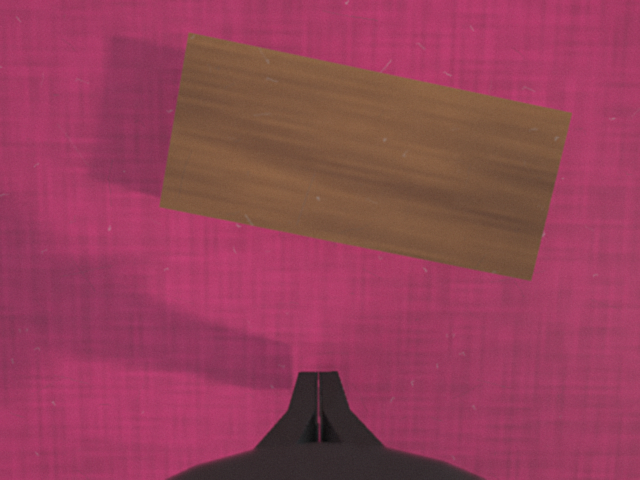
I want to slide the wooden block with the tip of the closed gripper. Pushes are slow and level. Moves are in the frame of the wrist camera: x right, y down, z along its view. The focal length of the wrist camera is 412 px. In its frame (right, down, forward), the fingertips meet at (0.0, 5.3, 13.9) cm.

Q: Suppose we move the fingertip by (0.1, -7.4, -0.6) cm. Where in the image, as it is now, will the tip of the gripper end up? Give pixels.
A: (320, 174)

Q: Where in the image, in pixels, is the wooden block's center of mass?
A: (359, 165)

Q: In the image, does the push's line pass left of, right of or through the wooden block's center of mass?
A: Left of it

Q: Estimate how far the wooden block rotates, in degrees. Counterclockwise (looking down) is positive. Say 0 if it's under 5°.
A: -14
